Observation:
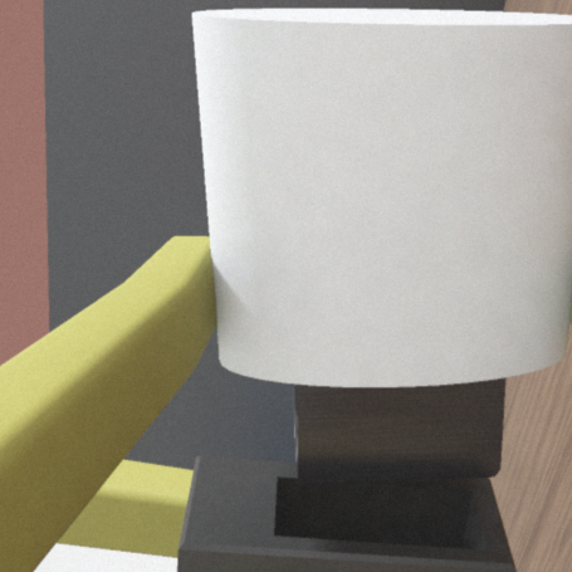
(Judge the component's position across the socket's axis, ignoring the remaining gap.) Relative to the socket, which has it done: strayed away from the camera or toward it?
away
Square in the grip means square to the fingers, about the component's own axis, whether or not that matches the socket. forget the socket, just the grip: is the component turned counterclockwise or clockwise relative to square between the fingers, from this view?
counterclockwise
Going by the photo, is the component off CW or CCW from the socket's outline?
It's off 3° CCW.
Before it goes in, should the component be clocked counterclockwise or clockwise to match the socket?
clockwise
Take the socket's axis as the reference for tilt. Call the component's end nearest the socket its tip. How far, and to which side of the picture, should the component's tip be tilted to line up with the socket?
7° to the left
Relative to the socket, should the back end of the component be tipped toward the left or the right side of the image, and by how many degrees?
Toward the right side, 7 degrees
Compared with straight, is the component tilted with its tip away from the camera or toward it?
It's tilted with its tip toward the camera.
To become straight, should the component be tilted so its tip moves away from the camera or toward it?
It should be tilted so its tip moves away from the camera.
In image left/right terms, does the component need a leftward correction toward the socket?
Yes
